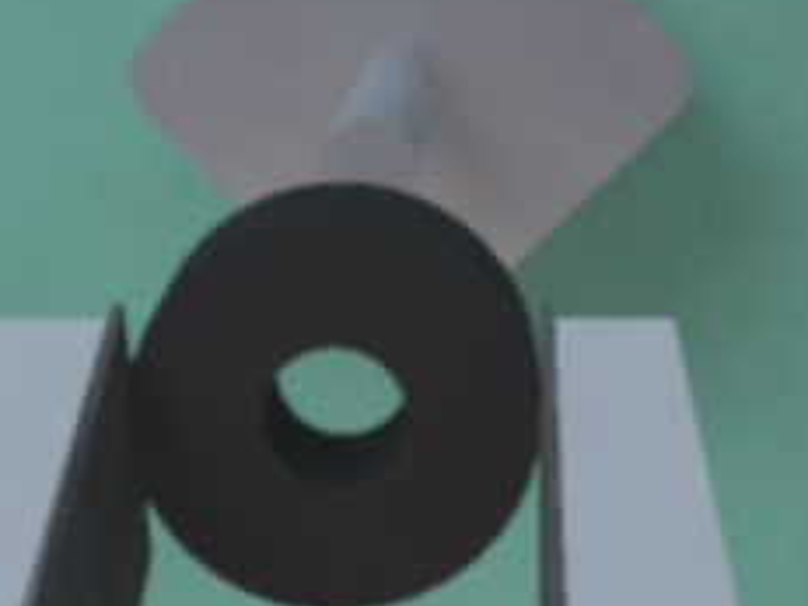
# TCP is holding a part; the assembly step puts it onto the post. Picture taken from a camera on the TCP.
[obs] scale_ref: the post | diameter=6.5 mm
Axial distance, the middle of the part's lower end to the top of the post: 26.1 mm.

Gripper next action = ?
Tilt the part's rear end 3° up in the image, pivoting on its leading end. Shift the part 6.7 mm up in the image. Then slide it straight on.

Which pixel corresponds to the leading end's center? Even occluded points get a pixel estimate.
(344, 369)

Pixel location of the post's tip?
(366, 167)

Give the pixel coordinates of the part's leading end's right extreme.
(537, 369)

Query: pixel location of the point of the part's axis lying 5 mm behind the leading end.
(338, 399)

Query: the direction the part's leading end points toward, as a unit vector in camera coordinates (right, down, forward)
[-0.01, -0.21, 0.98]

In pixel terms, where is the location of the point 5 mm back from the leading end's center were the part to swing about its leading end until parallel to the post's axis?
(337, 394)

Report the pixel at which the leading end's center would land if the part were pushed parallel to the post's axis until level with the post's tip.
(372, 270)

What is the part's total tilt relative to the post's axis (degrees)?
3°
